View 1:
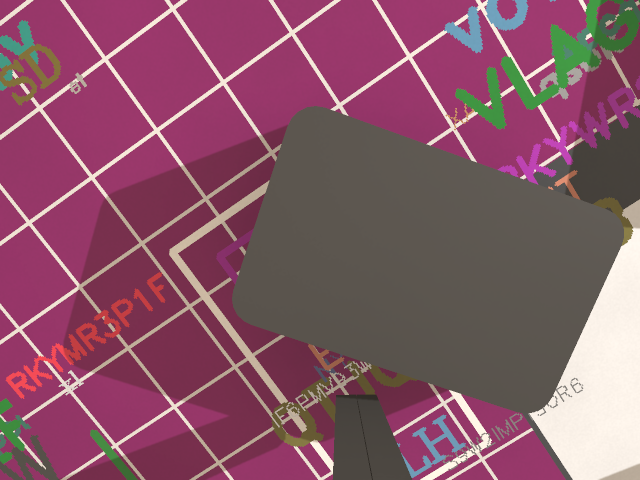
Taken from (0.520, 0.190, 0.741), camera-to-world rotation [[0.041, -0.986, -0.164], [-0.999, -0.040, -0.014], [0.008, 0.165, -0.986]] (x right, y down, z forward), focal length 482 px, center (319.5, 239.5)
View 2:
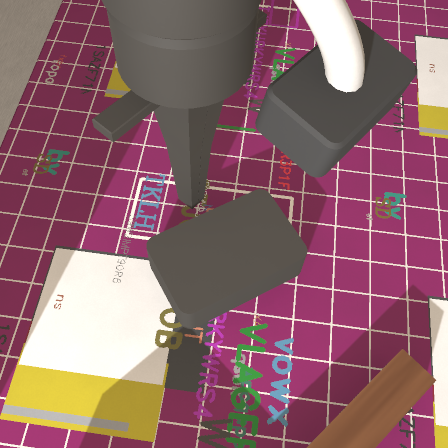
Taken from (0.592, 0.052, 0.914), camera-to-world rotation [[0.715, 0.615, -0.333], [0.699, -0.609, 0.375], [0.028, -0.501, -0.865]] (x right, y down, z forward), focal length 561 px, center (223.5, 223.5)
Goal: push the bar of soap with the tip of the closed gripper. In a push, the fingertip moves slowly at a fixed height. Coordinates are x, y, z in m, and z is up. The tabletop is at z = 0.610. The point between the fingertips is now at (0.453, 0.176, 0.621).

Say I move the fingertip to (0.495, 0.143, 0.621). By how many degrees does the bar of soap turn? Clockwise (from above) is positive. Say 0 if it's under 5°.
-40
